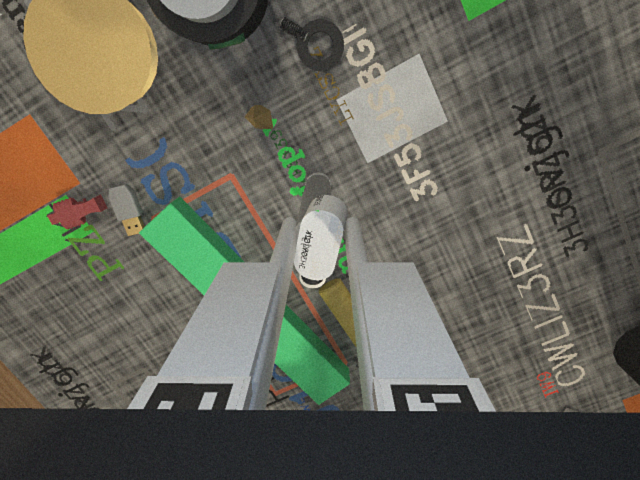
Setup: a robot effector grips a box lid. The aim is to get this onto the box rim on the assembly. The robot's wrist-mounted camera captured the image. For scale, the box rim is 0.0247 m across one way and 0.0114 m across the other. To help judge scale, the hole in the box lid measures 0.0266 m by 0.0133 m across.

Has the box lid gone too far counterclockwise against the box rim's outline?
No
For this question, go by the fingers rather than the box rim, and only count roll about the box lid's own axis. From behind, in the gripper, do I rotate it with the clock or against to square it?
against
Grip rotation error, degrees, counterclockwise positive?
-12°
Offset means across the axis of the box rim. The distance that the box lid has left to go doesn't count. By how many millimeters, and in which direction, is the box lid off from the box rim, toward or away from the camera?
15.8 mm toward the camera
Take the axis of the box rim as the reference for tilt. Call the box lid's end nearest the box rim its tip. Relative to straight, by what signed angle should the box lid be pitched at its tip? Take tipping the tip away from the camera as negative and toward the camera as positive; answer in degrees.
-6°
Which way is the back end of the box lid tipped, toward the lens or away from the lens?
Away from the lens
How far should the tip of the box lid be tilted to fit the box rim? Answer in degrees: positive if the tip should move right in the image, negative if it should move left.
-8°
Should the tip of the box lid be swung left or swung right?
It should be swung left.
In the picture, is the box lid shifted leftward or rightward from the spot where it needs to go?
It's shifted rightward.
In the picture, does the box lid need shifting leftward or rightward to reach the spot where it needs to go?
It needs shifting leftward.
